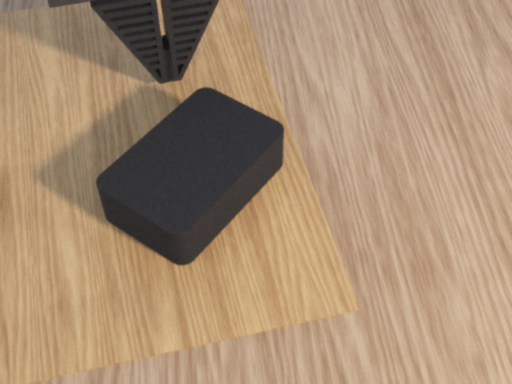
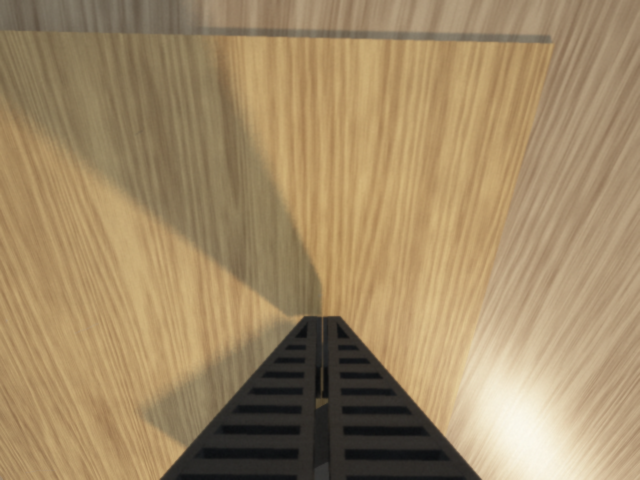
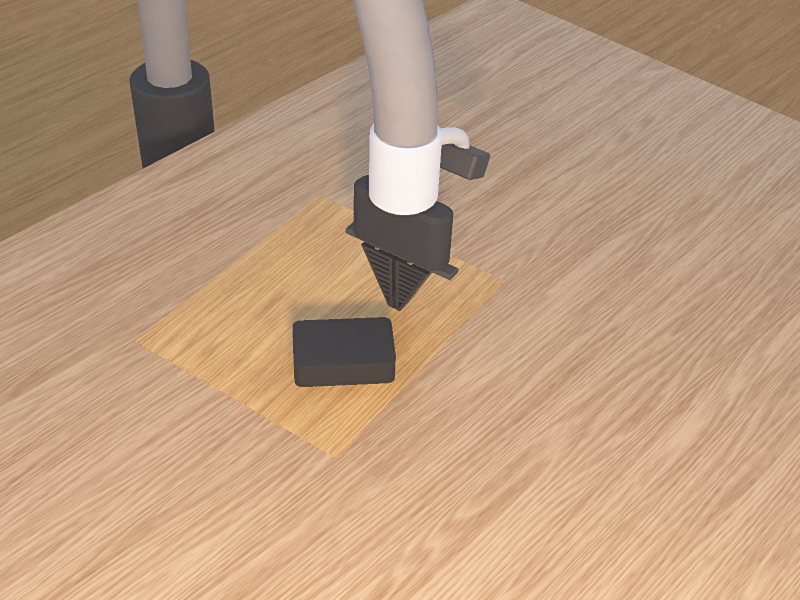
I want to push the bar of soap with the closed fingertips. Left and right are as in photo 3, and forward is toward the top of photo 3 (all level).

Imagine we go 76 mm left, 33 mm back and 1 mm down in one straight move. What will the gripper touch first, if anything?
The bar of soap
